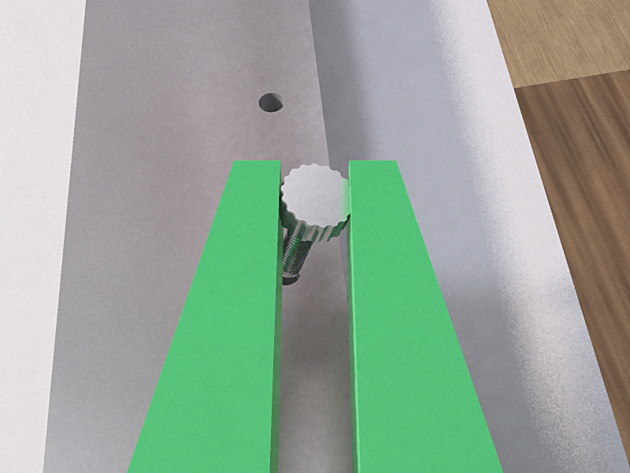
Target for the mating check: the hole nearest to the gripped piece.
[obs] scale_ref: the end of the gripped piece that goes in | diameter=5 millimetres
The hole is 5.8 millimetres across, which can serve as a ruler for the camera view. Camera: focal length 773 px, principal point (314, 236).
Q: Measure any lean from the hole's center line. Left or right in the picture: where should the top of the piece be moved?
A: Left

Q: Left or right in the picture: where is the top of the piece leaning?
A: Right

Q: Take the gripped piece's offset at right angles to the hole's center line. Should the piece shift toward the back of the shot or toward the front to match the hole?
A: Toward the back

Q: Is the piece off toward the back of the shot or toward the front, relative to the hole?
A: Toward the front

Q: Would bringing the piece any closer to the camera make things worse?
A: Yes

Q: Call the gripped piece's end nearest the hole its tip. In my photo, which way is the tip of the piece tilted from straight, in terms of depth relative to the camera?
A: Away from the camera

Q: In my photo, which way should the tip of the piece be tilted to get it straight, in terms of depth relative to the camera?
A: Toward the camera
